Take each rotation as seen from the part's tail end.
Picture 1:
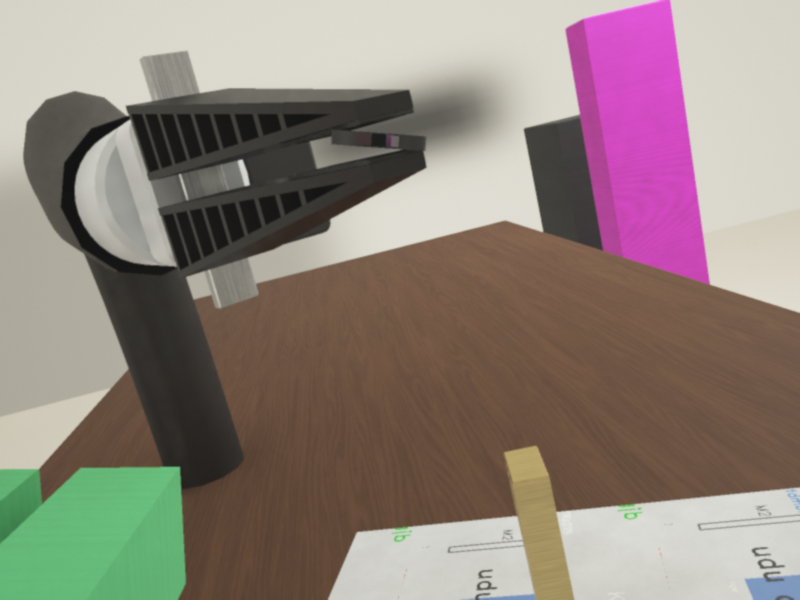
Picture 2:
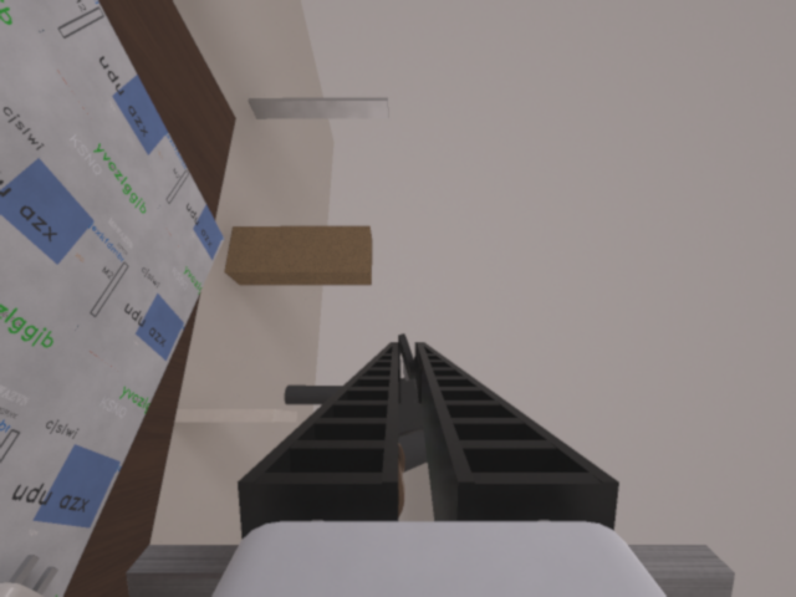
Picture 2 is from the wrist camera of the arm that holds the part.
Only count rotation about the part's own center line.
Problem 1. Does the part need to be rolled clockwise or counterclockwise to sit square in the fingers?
Clockwise

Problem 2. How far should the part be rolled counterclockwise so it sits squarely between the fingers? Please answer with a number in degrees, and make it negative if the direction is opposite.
-17
